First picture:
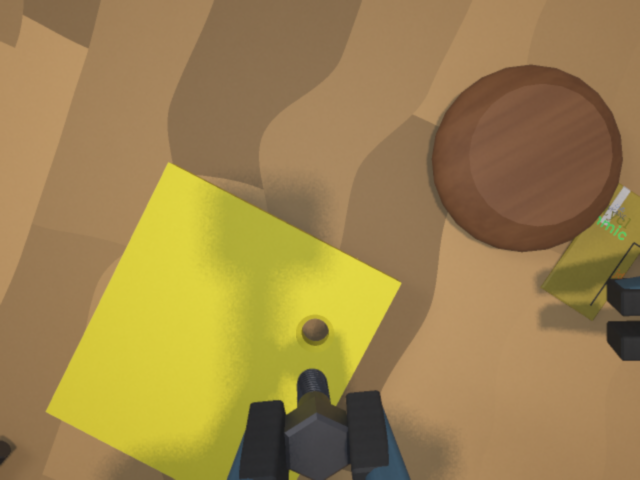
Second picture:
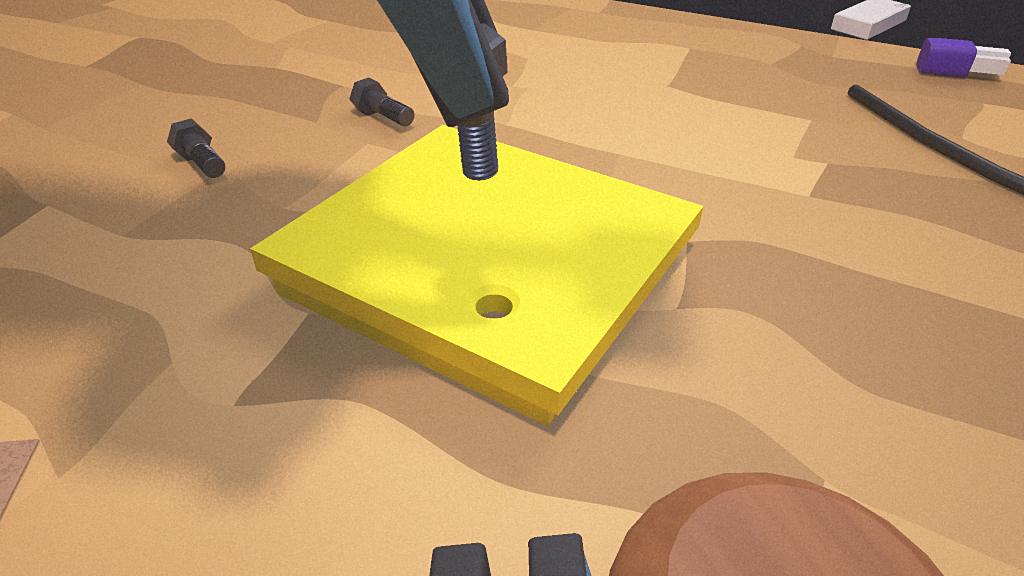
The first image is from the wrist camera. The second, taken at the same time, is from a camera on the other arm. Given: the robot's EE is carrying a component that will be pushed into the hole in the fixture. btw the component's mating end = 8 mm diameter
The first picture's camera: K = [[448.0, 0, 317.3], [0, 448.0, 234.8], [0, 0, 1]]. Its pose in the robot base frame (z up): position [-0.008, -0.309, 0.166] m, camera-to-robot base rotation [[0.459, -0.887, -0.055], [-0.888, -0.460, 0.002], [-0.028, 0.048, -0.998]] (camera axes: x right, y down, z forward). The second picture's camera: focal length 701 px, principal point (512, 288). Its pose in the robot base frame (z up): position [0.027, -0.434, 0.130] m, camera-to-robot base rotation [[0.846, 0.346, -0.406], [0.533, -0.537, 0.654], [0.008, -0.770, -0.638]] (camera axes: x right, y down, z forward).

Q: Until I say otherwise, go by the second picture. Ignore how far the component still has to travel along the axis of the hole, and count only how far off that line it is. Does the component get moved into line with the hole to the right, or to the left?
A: right

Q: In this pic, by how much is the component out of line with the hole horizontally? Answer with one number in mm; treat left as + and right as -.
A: +2.6 mm

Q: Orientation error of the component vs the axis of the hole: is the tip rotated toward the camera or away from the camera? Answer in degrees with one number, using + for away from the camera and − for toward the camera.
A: 4

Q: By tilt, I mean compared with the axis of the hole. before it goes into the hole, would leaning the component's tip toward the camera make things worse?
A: no

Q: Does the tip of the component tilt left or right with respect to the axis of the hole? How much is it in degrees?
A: right, 4°

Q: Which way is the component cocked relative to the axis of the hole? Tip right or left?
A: right

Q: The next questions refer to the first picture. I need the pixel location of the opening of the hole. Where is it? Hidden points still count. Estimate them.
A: (315, 333)

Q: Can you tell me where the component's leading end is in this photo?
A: (311, 382)

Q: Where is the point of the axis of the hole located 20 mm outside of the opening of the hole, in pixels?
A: (312, 351)

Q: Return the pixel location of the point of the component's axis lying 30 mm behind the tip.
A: (318, 450)

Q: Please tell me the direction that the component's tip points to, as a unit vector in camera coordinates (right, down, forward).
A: [-0.05, -0.10, 0.99]

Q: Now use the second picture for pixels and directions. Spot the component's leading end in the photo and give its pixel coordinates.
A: (480, 170)

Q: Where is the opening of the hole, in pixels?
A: (494, 300)

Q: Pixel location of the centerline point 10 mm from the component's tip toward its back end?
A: (476, 130)

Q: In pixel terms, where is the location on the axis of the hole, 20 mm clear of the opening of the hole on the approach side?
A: (493, 235)

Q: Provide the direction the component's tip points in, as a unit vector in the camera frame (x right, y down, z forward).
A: [0.05, 0.72, 0.69]

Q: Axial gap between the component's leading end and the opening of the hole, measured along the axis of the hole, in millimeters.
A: 37.3 mm

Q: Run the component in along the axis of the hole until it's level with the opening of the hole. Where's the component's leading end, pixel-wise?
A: (483, 301)

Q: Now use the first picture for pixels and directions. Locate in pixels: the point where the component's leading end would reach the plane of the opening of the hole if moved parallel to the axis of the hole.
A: (316, 341)
